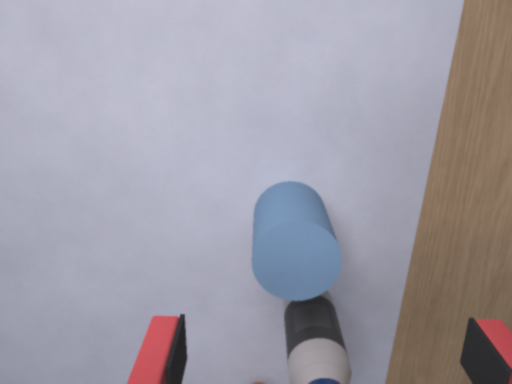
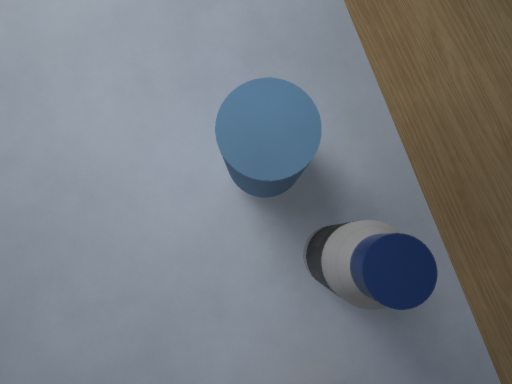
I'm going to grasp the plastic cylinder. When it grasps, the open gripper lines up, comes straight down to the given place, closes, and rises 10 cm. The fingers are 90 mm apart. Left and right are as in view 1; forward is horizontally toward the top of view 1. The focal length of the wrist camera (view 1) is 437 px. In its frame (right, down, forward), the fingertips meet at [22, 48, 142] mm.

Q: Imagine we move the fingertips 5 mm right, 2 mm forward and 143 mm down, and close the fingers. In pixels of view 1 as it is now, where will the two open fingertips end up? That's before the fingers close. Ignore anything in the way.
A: [231, 186] and [374, 187]

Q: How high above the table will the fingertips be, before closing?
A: 47 mm

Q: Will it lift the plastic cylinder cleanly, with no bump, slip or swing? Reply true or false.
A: false
